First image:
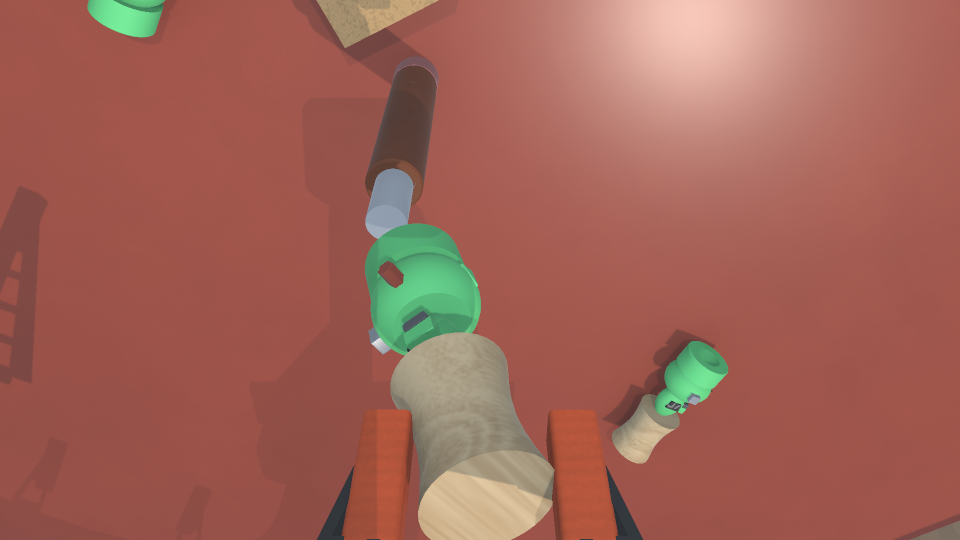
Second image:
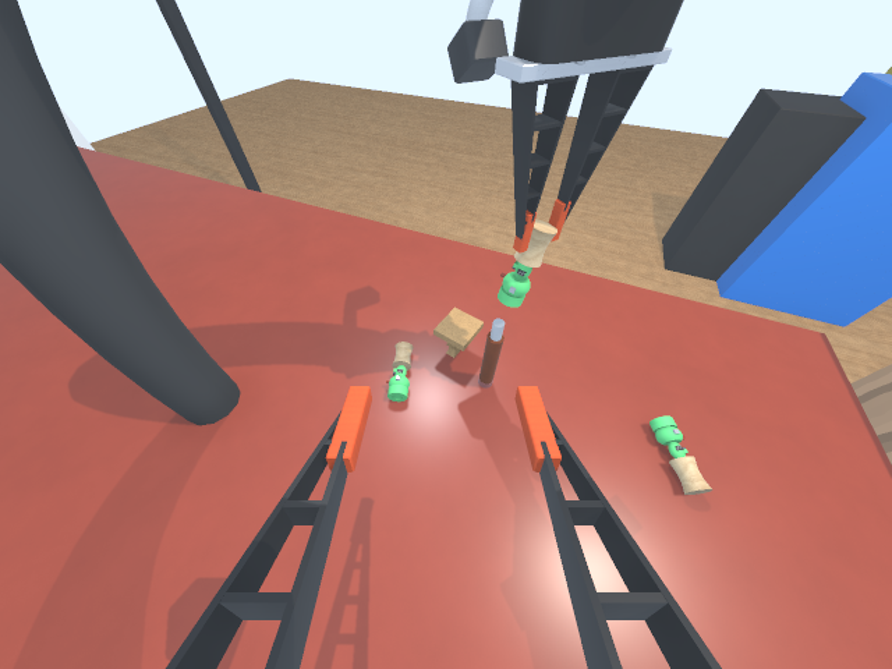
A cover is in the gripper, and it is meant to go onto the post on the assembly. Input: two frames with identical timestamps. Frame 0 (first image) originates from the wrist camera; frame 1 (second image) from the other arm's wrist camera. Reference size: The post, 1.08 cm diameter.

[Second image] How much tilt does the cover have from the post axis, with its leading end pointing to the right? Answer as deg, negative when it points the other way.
-9
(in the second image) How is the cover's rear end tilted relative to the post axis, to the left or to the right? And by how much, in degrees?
Right, 9°
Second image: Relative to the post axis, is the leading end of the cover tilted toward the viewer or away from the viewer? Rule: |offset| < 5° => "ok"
Toward
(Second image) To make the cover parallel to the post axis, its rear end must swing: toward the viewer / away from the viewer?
Toward
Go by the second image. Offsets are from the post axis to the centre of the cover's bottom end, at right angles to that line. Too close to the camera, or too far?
Too far.
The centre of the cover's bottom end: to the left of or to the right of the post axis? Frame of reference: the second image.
Right
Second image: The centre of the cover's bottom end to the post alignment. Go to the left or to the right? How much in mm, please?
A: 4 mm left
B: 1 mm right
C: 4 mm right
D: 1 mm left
A
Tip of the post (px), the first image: (386, 223)
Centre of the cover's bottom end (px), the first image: (412, 264)
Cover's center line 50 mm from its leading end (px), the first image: (462, 418)
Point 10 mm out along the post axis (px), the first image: (381, 244)
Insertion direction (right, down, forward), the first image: [0.00, -0.57, 0.82]
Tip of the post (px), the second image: (499, 322)
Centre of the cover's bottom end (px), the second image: (509, 299)
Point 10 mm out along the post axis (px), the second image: (500, 315)
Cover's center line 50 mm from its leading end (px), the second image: (532, 248)
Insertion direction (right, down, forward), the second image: [-0.01, 0.64, 0.77]
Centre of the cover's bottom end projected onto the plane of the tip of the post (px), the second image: (504, 317)
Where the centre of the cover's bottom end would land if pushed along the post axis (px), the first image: (419, 213)
